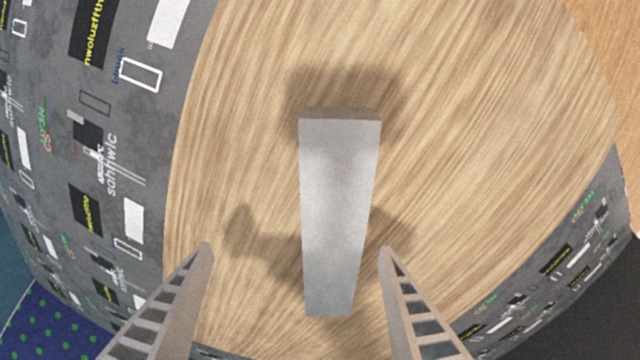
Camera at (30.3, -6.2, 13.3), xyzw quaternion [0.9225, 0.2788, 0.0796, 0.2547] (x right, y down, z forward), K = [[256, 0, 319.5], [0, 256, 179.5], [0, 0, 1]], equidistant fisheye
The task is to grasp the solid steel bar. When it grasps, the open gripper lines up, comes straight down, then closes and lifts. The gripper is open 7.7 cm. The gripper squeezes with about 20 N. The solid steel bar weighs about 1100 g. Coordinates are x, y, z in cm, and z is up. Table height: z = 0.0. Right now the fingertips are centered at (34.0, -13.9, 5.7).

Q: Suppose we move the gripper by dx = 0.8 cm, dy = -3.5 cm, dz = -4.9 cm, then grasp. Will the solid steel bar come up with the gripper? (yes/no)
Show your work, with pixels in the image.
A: Open fingertips: (229, 232) and (340, 235)
Their height above the table: 0.8 cm
Way in: a finger hits the solid steel bar at (347, 257).
Answer: no

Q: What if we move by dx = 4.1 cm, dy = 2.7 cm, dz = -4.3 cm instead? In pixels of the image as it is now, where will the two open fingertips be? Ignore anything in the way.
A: (318, 198) and (441, 198)

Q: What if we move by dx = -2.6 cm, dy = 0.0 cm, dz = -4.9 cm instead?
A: (200, 172) and (328, 173)

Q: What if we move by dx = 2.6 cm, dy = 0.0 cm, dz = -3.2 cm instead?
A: (269, 229) and (400, 229)

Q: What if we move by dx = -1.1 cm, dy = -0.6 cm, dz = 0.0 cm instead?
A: (187, 247) and (351, 255)
